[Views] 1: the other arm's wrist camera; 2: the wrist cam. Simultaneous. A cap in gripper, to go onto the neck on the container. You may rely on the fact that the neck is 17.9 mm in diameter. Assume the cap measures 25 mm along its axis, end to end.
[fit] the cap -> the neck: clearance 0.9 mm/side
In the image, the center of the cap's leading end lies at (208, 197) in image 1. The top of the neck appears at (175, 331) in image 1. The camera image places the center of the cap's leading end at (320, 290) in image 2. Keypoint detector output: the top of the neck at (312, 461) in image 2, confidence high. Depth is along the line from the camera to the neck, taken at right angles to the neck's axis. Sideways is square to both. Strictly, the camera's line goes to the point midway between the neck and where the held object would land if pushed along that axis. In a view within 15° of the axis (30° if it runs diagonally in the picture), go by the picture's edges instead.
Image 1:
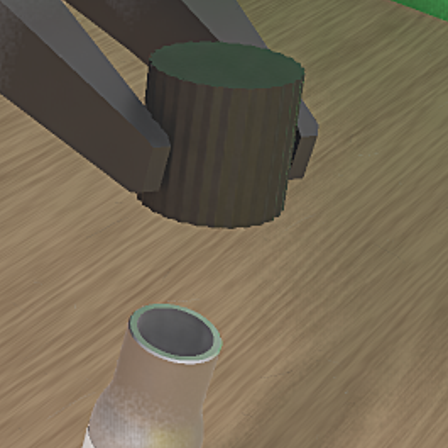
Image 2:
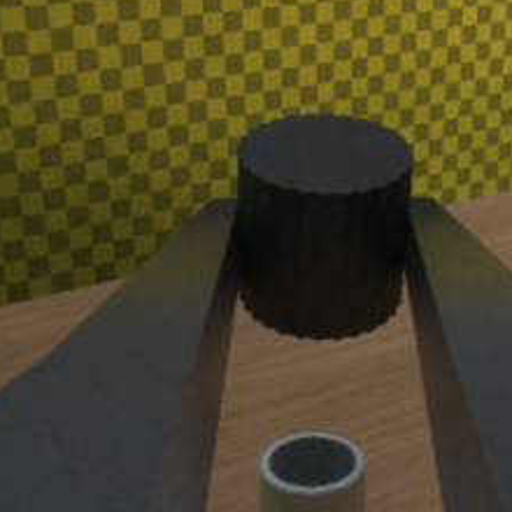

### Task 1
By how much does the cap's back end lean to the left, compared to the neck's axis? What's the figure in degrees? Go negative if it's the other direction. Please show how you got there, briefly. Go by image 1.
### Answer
Lower end at (208, 197)
20 mm back along its center line: (222, 90)
If it were straight, that would be at (237, 98)
The difference has a component of 17.0 px to the left
At about 6.08 px/mm, that's 17.0 / 6.08 = 2.8 mm
Its back end leans asin(2.8 / 20) = 8° that way, so its lower end points to the right
Answer: 8
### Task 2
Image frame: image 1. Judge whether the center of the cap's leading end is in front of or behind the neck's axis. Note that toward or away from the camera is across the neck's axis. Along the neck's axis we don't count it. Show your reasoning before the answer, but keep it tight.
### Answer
Image 1: lower end at (208, 197), neck at (175, 331)
Image 2: lower end at (320, 290), neck at (312, 461)
Let g be the gap along the axis, d the offset away from image 1's camera, and s the offset to the right in image 1
s ≈ -1.0 mm
In image 1 it looks 24.2 mm out along the axis: 0.81 g + 0.58 d = 24.2
In image 2 it looks 25.8 mm out along the axis: 0.83 g - 0.43 d + 0.34 s = 25.8
Solving: g = 30.8 mm, d = -1.3 mm
Answer: In front
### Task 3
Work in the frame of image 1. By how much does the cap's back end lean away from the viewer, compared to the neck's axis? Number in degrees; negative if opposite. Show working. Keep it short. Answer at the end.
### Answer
If it were straight, the cap would be seen about 60° from end-on
It's seen about 67° from end-on
Its back end leans 67 - 60 = 7° away from the viewer, so its lower end points toward the viewer
Answer: 7
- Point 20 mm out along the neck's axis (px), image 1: (200, 245)
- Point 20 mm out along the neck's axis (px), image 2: (310, 353)
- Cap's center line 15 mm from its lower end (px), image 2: (323, 208)
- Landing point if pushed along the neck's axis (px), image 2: (321, 459)
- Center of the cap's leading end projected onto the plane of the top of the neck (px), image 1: (168, 333)
